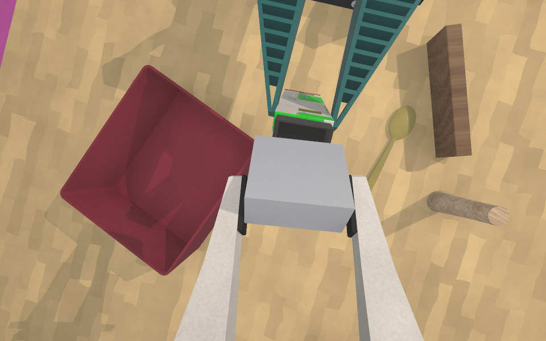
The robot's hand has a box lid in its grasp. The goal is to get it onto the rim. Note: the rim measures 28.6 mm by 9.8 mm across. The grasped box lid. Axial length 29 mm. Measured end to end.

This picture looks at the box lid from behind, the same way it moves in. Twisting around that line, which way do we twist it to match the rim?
Clockwise.

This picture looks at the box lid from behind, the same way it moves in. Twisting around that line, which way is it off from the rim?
Counterclockwise.

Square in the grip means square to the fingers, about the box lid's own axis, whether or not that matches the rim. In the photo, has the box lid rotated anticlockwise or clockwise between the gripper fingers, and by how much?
It has rotated 9° clockwise between the fingers.

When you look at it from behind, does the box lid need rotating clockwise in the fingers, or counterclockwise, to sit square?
counterclockwise

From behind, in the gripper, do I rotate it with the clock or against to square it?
against

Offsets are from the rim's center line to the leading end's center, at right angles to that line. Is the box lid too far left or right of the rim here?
left

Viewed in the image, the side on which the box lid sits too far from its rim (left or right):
Left

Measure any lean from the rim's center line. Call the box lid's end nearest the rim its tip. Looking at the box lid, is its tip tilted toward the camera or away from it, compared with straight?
toward

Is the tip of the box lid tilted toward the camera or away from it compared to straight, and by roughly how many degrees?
Toward the camera, 23°
